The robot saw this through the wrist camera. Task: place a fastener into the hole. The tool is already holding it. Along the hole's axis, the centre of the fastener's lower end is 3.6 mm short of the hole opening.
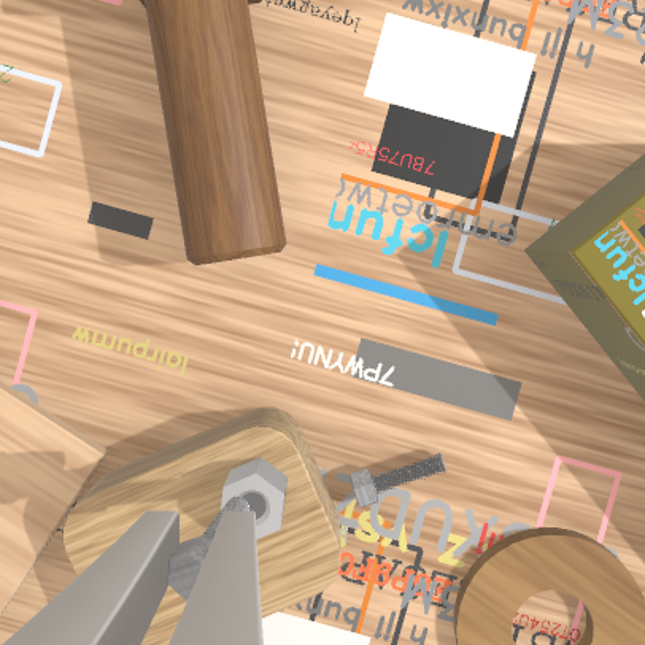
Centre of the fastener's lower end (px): (238, 507)
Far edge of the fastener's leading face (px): (235, 517)
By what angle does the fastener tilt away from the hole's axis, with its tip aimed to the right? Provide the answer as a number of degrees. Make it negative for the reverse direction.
10.3
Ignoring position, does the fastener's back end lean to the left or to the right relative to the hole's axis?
Left
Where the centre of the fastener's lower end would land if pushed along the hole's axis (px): (240, 500)
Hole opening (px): (251, 508)
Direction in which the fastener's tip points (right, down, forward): [0.19, -0.03, 0.98]
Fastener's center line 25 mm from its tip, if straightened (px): (217, 567)
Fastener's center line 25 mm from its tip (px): (194, 567)
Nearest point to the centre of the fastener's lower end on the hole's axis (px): (249, 515)
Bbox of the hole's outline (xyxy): [237, 494, 265, 522]
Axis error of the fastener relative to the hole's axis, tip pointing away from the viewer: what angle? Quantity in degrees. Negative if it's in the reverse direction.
-4.2
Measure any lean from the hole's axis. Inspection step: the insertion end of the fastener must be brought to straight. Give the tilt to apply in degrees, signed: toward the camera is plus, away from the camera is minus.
-4.2°
